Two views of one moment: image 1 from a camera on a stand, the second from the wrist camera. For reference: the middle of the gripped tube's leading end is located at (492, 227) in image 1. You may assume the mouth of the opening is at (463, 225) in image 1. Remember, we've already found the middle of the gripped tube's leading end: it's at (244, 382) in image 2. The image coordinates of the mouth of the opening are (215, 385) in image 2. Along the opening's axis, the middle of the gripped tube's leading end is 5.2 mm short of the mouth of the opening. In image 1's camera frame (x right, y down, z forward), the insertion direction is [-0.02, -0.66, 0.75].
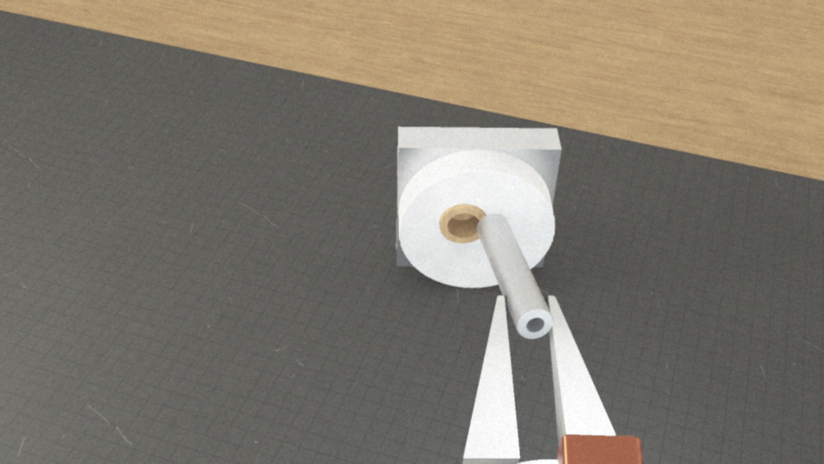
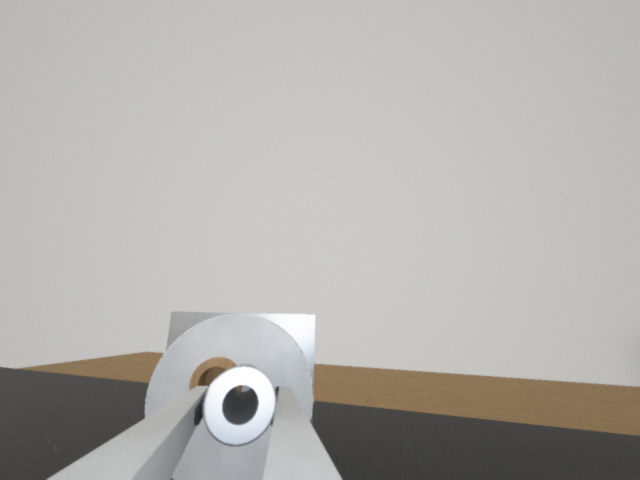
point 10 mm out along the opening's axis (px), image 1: (464, 234)
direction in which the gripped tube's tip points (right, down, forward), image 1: [-0.17, -0.54, 0.83]
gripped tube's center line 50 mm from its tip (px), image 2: (243, 388)
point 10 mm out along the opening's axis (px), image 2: (211, 388)
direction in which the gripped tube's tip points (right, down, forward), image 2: [-0.21, 0.37, 0.91]
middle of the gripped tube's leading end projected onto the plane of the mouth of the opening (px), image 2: (245, 380)
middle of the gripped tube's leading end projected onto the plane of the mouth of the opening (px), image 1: (491, 222)
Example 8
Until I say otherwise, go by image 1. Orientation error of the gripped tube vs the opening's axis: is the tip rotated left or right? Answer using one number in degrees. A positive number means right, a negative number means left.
-9.8
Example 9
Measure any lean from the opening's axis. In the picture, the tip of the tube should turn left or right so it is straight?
right
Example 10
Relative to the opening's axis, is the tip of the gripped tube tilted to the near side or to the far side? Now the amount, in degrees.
far side, 6.8 degrees
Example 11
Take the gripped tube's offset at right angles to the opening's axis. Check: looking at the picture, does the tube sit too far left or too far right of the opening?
Too far right
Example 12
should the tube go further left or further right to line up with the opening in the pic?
further left
